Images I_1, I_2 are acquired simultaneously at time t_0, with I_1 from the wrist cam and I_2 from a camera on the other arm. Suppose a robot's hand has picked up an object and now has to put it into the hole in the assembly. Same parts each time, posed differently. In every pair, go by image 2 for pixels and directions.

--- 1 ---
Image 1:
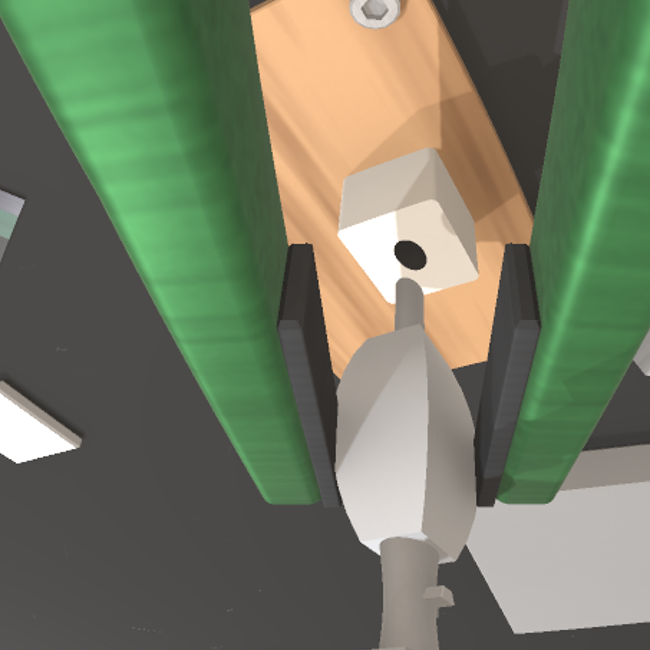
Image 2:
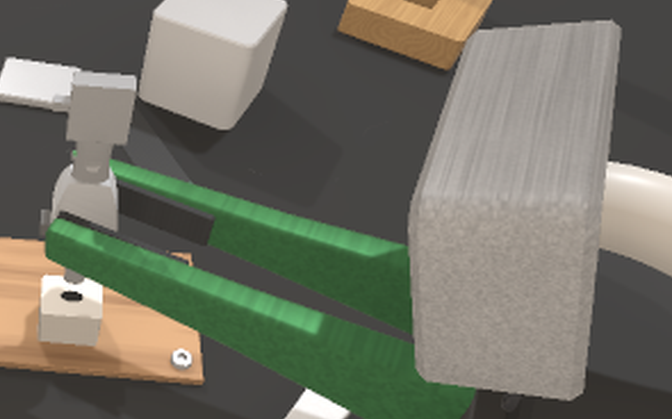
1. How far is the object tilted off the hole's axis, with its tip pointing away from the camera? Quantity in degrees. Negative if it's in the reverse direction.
0
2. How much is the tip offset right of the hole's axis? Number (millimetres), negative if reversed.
-0.2
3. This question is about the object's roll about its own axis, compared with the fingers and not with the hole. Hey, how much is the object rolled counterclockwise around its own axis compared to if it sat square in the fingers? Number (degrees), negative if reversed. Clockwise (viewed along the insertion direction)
25
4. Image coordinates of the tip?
(73, 279)

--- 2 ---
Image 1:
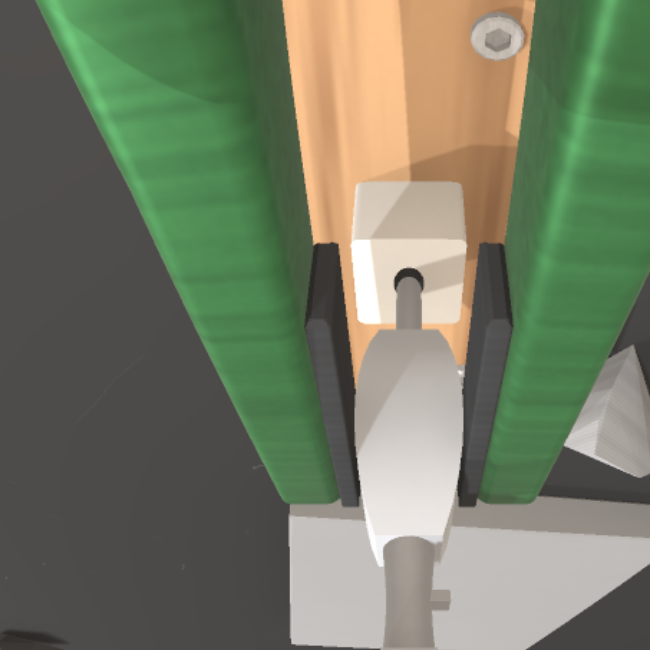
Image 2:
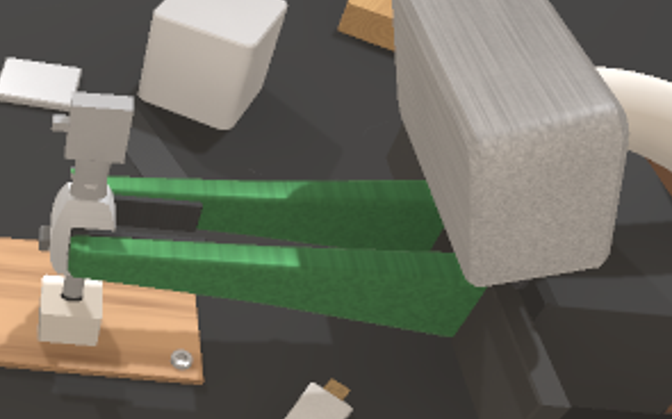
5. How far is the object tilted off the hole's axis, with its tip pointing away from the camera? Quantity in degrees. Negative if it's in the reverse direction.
0
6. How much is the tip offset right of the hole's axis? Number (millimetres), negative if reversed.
0.0
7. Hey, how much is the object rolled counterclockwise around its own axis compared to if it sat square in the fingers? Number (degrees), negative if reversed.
0
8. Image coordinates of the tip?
(72, 293)

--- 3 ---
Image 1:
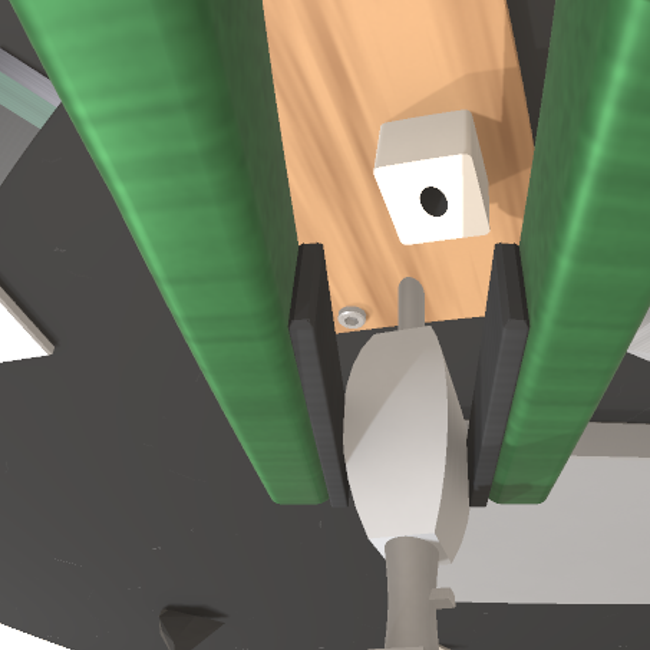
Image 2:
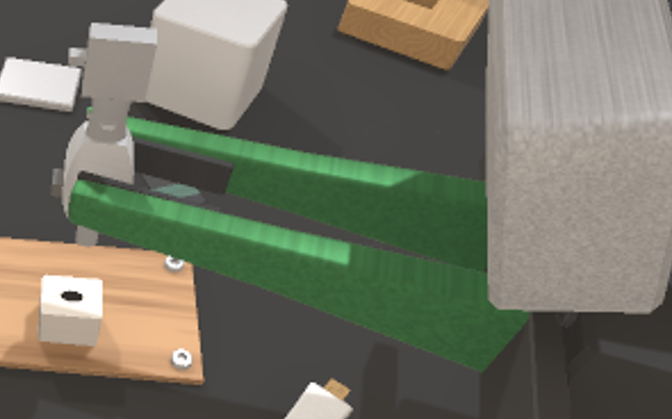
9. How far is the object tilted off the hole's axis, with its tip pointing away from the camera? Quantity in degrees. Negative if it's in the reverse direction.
3
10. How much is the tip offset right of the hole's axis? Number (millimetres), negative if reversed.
1.3
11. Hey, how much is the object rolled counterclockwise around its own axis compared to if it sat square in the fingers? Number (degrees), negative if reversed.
14
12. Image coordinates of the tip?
(85, 242)
